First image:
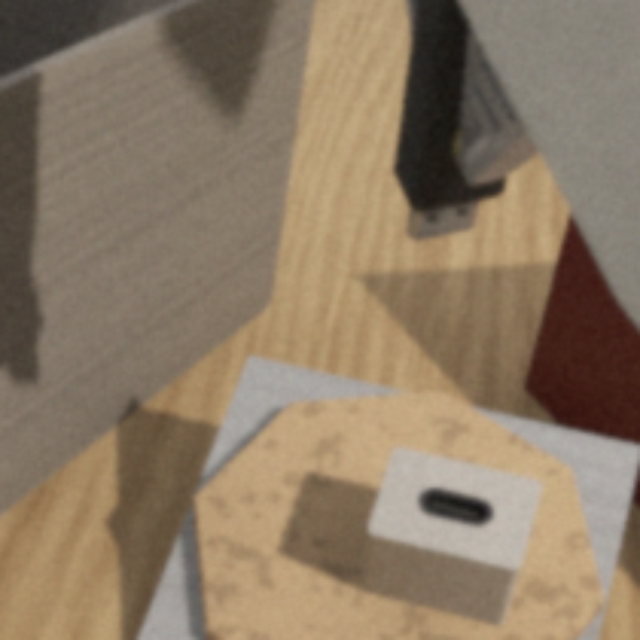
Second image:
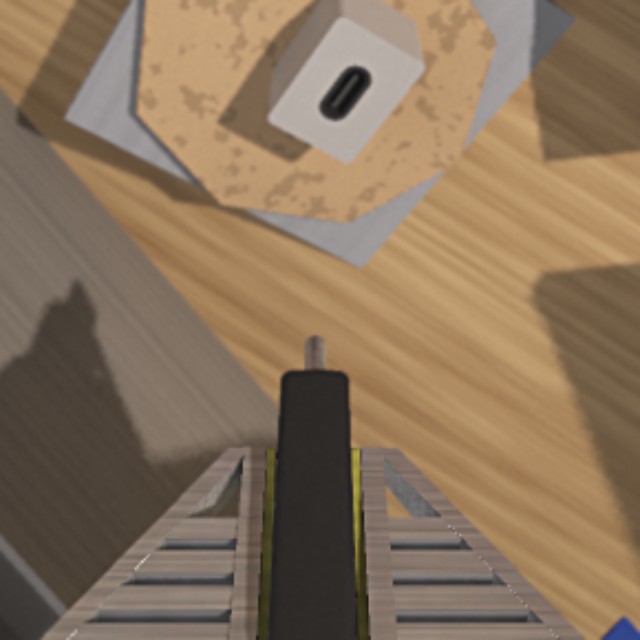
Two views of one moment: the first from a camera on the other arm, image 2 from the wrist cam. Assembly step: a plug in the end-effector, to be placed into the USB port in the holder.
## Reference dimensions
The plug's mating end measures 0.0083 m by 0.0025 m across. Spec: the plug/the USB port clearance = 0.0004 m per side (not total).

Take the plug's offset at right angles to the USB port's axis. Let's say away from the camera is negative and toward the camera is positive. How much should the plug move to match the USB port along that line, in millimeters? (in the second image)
+7.1 mm

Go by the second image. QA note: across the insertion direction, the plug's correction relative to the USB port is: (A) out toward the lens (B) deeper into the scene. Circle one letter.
A

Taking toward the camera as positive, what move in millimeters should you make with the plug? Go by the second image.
7.1 mm

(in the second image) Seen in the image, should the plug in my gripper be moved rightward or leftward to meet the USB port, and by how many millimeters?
Rightward, 4.8 mm

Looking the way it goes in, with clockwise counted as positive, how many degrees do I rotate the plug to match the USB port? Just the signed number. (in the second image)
+32.5

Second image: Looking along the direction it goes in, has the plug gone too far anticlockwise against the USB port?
Yes

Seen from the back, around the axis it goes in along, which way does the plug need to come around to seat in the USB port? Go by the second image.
Clockwise
